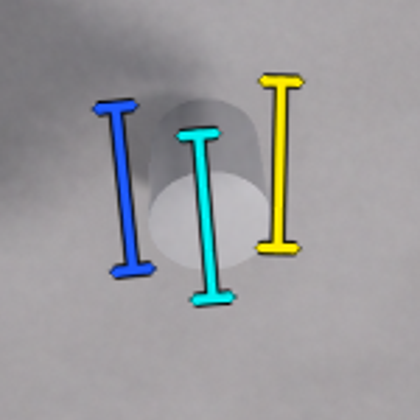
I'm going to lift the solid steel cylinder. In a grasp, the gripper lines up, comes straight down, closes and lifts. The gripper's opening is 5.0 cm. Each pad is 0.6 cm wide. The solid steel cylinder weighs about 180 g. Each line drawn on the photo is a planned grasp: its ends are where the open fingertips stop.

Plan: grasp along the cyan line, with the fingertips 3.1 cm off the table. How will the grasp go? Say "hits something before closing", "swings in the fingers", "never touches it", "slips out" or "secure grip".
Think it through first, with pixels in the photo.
Open fingertips: [198, 134] and [212, 298]
Way in: clear.
The fingers overlap it by 0.4 cm from their tips.
Width at the pads: 2.8 cm
Once gripped, the pads press on it head-on.
Weight: about 180 g
Center of mass: [207, 182], 0.1 cm horizontally from the middle of where it's gripped
The pads can hold that.
Answer: secure grip
